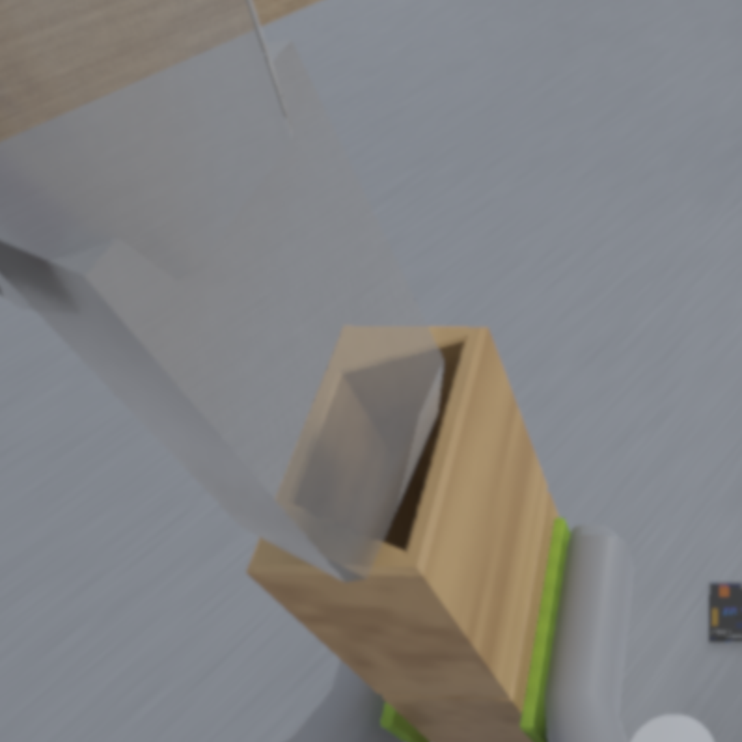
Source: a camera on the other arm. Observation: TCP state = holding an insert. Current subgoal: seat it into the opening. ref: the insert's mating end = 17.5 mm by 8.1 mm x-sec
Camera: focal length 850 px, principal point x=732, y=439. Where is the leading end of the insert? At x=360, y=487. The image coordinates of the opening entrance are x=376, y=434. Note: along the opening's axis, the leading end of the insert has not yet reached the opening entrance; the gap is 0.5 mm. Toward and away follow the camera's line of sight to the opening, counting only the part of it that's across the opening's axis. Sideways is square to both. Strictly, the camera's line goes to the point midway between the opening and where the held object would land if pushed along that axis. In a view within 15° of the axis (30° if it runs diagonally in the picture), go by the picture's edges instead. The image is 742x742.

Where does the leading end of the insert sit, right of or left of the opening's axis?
left

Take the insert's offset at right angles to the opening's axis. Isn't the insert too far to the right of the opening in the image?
No

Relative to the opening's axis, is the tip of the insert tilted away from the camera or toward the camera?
toward

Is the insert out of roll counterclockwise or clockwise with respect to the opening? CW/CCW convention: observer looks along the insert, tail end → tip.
clockwise

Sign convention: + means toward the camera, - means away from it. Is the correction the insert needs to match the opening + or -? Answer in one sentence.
The correction is -.

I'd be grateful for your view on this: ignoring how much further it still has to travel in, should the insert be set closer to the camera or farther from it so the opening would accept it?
farther
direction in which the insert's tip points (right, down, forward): [0.07, 0.62, 0.78]
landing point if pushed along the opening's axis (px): x=363, y=492
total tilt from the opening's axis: 5°
